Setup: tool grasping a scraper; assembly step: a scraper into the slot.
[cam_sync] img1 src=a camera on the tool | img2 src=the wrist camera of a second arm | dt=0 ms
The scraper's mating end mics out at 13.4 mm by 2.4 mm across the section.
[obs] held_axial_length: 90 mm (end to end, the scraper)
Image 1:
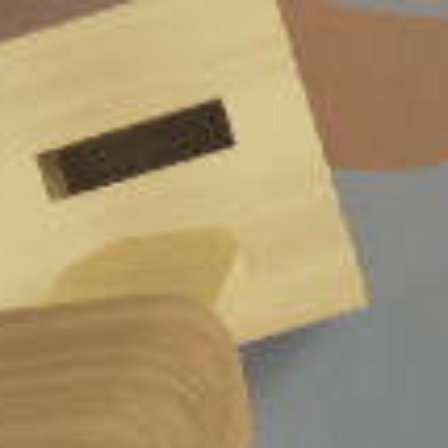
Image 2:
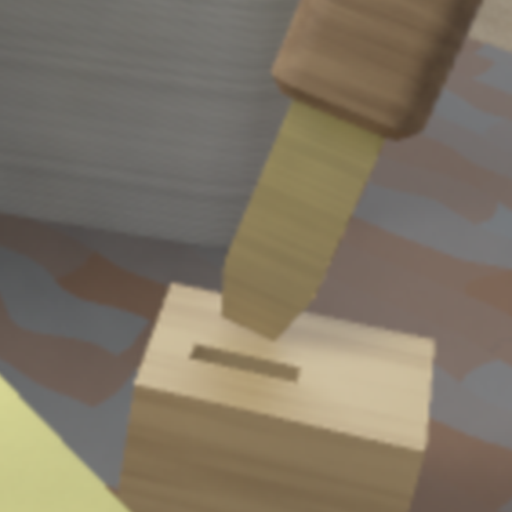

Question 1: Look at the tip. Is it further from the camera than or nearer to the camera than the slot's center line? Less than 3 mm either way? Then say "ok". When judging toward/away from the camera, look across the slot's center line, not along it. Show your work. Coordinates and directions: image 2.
Tip at x=248, y=328, slot at x=245, y=362
Gap along the axis ≈ 1.1 mm
Pushed straight in, it lands at x=247, y=334
Its miss has a component of 28.6 px further from the camera
Scale that way ≈ 3.86 px/mm
Offset = 28.6 / 3.86 = 7.4 mm
=> Further

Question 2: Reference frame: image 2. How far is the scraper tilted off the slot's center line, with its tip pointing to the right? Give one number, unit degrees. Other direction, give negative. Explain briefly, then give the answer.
Tip at x=248, y=328
30 mm back along its center line: x=331, y=137
If it were straight, that would be at x=285, y=140
The difference has a component of 45.3 px to the right
At about 7.58 px/mm, that's 45.3 / 7.58 = 6.0 mm
Its back end leans asin(6.0 / 30) = 12° that way, so its tip points to the left
=> -12

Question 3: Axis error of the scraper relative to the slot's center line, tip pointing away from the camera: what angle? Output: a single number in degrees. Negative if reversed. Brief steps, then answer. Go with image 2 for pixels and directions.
If it were straight, the scraper would be seen about 58° from end-on
It's seen about 71° from end-on
Its back end leans 71 - 58 = 13° further from the camera, so its tip points nearer to the camera
=> -13

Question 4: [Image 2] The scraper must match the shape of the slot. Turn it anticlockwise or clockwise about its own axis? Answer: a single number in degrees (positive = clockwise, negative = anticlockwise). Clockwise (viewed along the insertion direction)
-9
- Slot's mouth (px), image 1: x=135, y=150
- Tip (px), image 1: x=173, y=239
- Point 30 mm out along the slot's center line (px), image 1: x=109, y=154
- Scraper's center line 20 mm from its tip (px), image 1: x=127, y=325
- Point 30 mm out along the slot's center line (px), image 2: x=282, y=173
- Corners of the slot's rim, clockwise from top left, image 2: x=194, y=343, x=300, y=367, x=297, y=383, x=189, y=358
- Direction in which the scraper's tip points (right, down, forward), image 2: [-0.32, 0.89, 0.34]
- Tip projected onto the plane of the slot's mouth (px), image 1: x=173, y=238

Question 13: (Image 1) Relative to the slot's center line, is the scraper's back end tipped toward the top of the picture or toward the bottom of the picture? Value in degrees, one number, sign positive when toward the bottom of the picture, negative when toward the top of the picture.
16
